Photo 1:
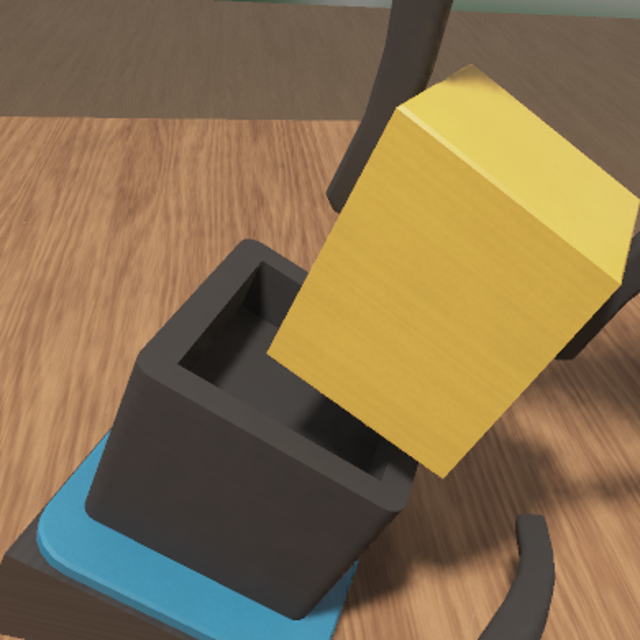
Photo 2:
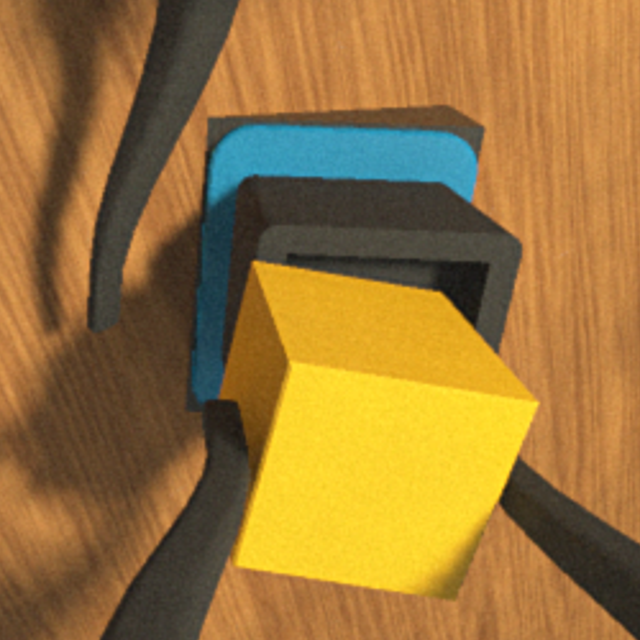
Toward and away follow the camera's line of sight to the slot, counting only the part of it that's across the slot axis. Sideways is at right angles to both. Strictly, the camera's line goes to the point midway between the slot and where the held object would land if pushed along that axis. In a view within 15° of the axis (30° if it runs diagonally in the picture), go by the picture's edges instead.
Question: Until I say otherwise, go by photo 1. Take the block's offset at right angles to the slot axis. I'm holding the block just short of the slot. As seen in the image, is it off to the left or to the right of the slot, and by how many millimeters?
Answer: To the right, 14.1 mm

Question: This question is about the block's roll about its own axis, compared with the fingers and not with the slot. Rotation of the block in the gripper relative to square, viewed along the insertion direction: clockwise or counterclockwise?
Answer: Clockwise

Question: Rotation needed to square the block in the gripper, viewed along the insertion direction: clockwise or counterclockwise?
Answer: Counterclockwise

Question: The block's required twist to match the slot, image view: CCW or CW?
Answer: CCW

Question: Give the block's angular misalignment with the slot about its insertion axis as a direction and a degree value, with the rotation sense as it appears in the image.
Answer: clockwise 7 deg

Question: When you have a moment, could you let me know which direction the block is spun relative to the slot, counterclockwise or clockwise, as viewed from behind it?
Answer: Clockwise
